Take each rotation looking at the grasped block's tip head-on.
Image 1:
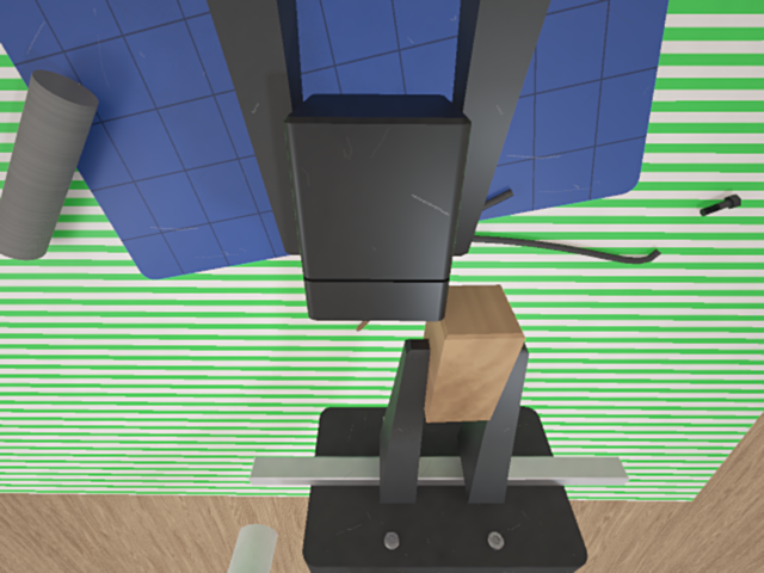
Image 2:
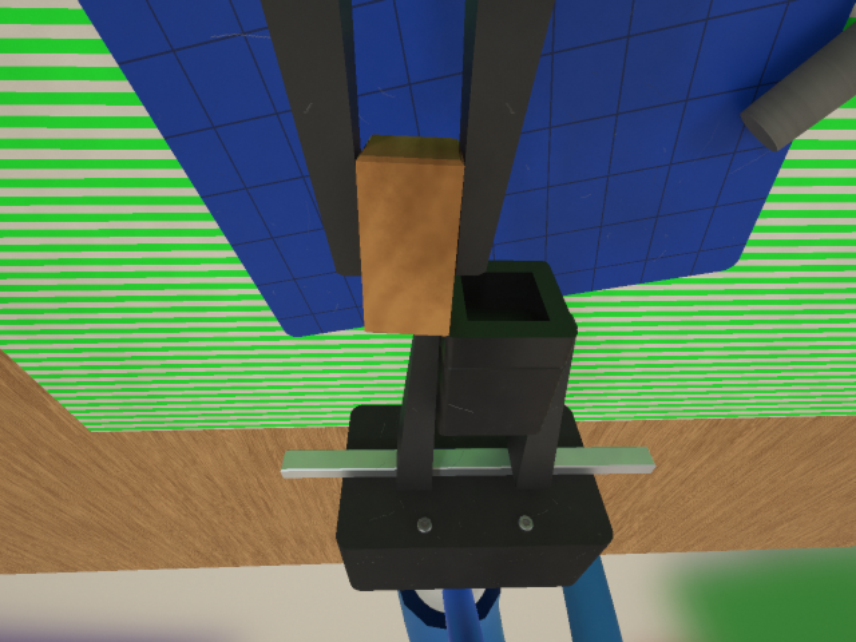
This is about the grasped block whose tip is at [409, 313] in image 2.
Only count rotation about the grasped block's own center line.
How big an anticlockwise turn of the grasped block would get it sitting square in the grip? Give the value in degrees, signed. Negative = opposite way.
-3.3
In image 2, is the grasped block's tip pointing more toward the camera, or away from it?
Away
